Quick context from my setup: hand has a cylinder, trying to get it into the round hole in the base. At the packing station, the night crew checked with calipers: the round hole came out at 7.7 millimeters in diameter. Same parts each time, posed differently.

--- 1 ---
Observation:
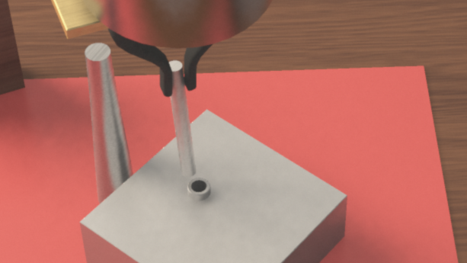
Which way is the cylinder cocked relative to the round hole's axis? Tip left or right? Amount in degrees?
2.7° right
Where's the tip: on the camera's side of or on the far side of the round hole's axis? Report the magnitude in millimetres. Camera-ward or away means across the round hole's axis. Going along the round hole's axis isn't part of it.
5.5 mm to the far side
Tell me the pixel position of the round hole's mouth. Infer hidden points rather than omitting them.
x=198, y=186

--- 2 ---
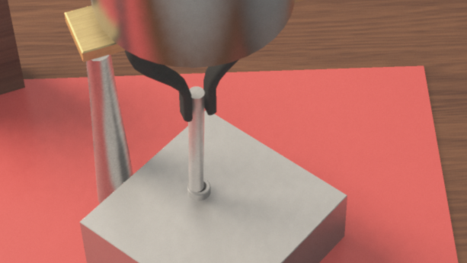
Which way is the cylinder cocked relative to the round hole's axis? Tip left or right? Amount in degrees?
2.2° left
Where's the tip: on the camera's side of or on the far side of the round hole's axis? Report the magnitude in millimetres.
3.2 mm to the camera's side
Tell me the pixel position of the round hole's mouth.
x=198, y=186

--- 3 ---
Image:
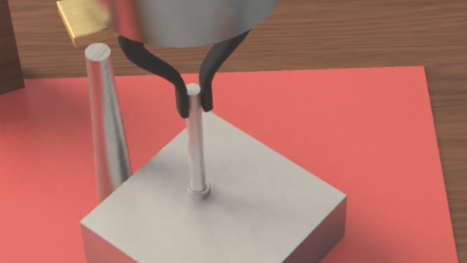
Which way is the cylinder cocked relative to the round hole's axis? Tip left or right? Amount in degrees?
0.0°
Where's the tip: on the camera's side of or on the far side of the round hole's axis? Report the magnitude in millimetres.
3.3 mm to the camera's side
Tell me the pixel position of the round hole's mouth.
x=198, y=186

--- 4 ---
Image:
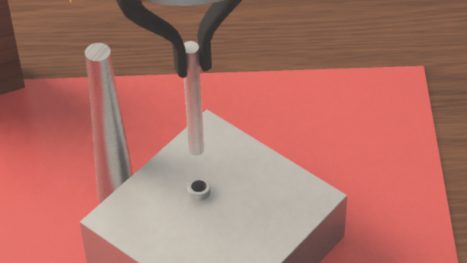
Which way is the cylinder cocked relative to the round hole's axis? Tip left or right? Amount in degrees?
0.0°
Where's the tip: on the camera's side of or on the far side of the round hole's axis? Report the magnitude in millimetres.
0.0 mm
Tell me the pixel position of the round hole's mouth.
x=198, y=186

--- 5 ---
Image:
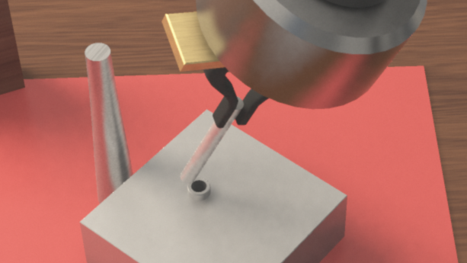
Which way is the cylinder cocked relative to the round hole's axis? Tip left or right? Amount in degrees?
20.2° left
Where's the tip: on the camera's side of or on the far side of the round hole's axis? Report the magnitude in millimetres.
0.8 mm to the camera's side
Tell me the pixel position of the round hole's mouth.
x=198, y=186

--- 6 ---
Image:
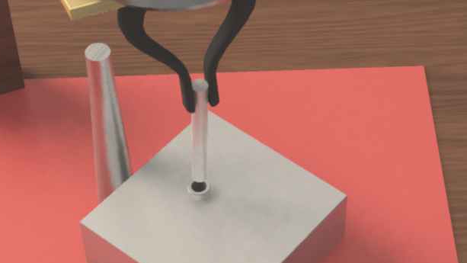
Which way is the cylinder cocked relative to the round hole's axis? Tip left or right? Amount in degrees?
2.0° left
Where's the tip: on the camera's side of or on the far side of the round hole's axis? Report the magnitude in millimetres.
3.5 mm to the camera's side
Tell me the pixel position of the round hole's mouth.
x=198, y=186

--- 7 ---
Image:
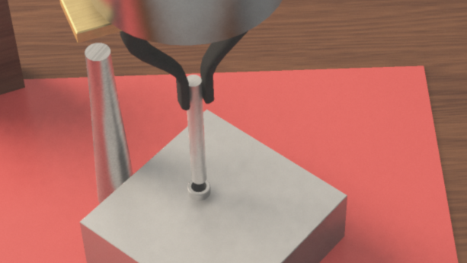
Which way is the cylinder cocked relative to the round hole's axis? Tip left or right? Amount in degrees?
0.0°
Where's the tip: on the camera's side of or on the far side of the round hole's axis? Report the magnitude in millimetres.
2.2 mm to the camera's side
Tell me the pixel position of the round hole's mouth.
x=198, y=186

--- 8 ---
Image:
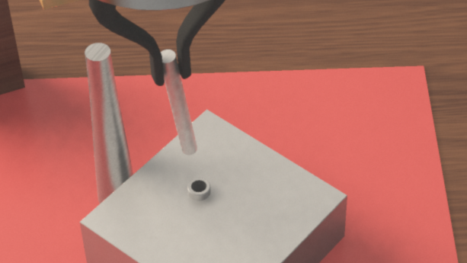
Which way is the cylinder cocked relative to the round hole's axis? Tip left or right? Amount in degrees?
5.7° right
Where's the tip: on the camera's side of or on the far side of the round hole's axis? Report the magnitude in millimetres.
3.3 mm to the camera's side
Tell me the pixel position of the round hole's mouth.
x=198, y=186
